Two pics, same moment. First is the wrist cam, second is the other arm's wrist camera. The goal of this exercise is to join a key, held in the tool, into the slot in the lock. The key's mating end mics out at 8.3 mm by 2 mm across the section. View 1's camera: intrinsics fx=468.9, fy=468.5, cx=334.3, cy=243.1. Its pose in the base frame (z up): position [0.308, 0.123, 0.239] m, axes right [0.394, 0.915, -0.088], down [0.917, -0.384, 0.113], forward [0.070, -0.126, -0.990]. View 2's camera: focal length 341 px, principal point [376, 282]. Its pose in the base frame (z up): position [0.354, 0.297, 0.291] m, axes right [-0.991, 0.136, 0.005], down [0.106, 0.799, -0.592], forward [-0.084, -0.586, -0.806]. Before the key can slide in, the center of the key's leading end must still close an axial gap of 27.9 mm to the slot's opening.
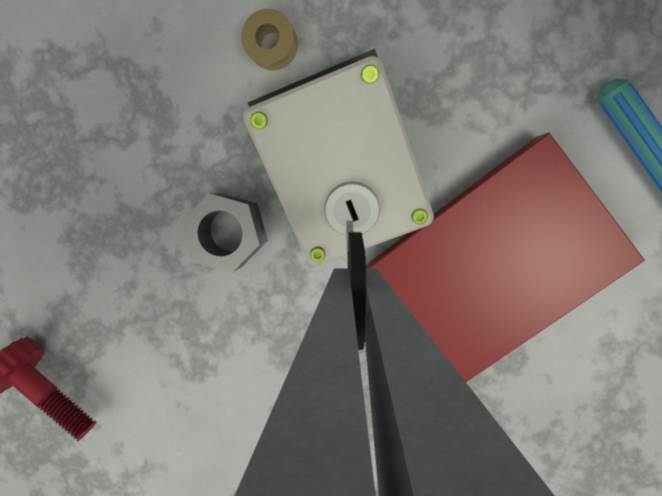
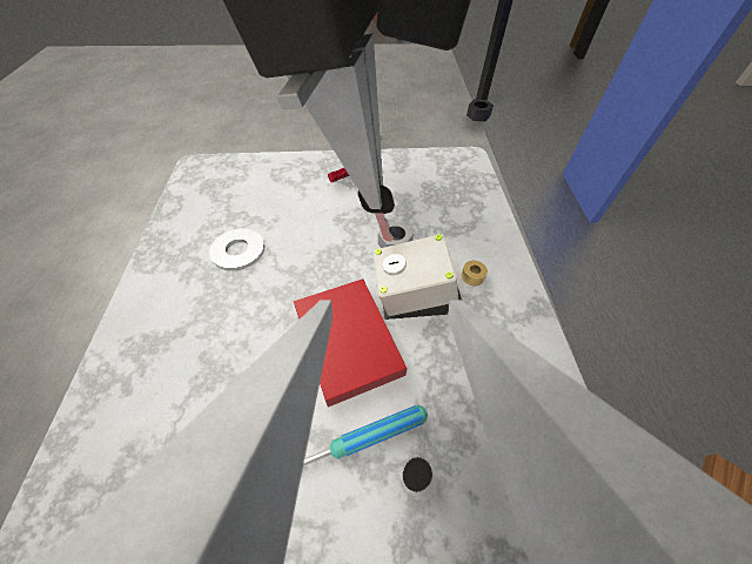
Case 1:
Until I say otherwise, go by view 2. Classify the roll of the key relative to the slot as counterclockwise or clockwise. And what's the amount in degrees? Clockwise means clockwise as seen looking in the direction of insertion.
22 deg clockwise

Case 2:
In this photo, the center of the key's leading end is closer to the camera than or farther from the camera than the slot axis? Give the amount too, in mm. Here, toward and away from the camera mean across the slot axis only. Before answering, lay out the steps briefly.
View 2: leading end at [389, 240], slot at [393, 263]
View 1: leading end at [349, 229], slot at [352, 210]
Let g be the gap along the axis, d the offset away from view 2's camera, and s the offset to the right in view 2
s ≈ 2.2 mm
In view 2 it looks 18.4 mm out along the axis: 0.63 g + 0.78 d = 18.4
In view 1 it looks -1.8 mm across the axis (right is positive): -0.94 d - 0.34 s = -1.8
Solving: g = 27.8 mm, d = 1.1 mm
So: 1.1 mm farther

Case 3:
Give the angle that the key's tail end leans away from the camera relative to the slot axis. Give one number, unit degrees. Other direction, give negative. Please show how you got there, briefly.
Leading end at [389, 240]
30 mm back along its center line: [380, 214]
If it were straight, that would be at [381, 214]
The difference has a component of 0.0 px closer to the camera
At about 0.93 px/mm, that's 0.0 / 0.93 = 0.0 mm
Its tail end leans asin(0.0 / 30) = 0° that way
So: 0

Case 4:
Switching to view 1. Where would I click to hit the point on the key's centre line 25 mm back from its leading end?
[352, 258]

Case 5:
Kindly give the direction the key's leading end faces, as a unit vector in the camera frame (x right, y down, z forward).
[0.00, -0.34, 0.94]

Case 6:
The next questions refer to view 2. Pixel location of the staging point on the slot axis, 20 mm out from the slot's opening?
[389, 248]

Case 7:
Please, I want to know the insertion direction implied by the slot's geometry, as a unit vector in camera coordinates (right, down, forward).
[0.24, 0.56, 0.80]

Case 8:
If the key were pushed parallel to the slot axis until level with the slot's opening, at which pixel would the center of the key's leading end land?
[396, 261]

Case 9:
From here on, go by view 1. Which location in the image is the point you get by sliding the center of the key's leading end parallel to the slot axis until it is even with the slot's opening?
[347, 207]

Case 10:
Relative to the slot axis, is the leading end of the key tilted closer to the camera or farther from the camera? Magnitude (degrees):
0 deg

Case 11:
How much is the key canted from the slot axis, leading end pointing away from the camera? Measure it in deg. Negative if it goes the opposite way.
0
